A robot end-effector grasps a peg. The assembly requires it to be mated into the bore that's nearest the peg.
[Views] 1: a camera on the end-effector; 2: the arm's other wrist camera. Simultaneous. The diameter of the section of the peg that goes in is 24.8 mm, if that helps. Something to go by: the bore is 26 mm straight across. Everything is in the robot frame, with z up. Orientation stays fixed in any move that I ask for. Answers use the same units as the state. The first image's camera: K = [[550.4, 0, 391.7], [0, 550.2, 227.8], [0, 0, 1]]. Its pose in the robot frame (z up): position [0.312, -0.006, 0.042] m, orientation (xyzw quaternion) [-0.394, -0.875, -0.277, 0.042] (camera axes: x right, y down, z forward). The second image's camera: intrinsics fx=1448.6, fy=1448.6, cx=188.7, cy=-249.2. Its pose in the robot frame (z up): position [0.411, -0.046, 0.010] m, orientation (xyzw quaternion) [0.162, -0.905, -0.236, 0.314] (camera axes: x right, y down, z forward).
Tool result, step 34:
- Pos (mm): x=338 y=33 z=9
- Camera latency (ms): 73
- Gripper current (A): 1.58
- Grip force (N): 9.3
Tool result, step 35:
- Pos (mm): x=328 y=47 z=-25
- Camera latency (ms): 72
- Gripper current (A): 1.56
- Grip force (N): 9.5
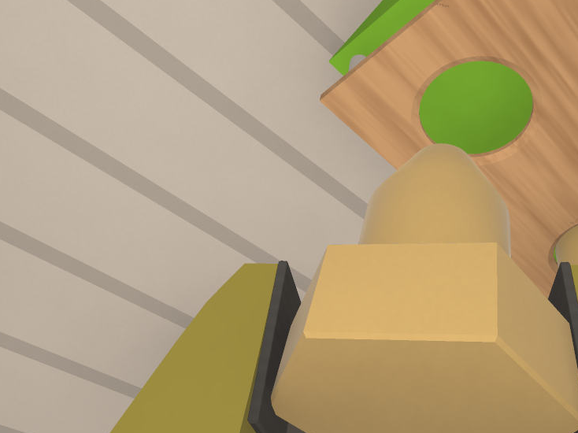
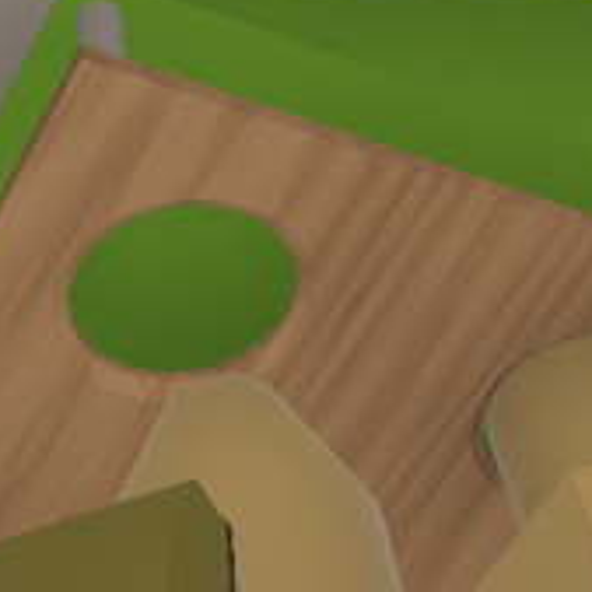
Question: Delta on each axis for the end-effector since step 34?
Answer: x=-10 y=14 z=-34
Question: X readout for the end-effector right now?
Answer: 328 mm
